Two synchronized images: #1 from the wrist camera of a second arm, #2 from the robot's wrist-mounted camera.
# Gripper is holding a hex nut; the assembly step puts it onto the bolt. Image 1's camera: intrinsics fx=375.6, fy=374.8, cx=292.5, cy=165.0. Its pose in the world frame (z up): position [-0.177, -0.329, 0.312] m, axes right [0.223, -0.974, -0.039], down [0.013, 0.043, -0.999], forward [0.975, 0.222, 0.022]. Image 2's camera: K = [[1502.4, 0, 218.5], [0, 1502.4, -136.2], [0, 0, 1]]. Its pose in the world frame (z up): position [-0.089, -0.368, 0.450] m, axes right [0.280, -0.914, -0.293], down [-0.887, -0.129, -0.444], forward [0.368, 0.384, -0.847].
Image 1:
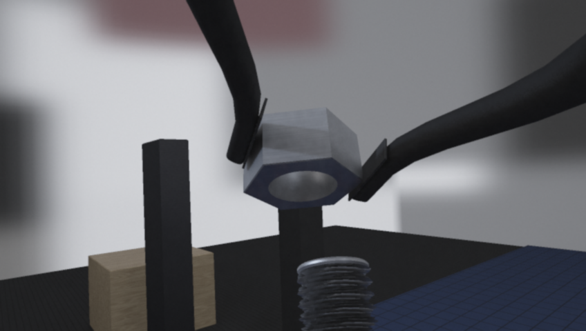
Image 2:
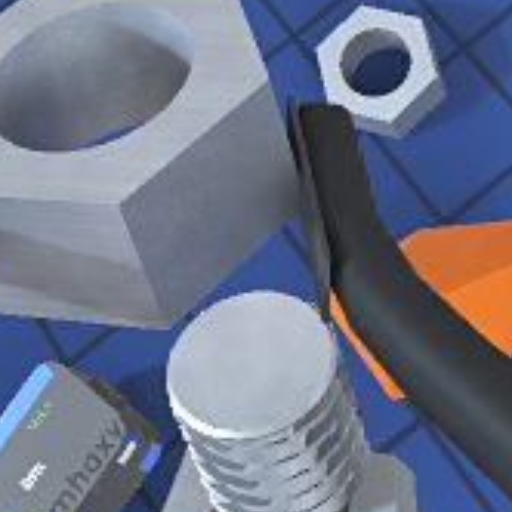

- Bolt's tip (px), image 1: (332, 266)
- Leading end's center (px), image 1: (302, 187)
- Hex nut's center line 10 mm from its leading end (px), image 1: (300, 159)
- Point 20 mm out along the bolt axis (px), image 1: (325, 198)
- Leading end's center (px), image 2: (136, 195)
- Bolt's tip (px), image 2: (249, 358)
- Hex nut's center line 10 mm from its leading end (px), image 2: (109, 125)
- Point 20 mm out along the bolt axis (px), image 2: (204, 233)
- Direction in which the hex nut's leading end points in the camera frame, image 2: [0.24, 0.81, 0.53]
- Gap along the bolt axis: 24.5 mm
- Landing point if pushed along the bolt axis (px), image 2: (196, 348)
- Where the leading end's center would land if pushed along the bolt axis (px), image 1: (308, 268)
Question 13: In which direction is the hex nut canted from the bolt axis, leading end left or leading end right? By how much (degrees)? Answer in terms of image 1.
0.0°
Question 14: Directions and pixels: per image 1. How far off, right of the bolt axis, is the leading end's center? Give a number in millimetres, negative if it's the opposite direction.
-6.5
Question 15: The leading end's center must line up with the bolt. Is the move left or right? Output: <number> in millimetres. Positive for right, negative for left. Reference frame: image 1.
6.5
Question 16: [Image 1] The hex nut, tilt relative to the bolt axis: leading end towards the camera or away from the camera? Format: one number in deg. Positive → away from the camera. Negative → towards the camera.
0.0
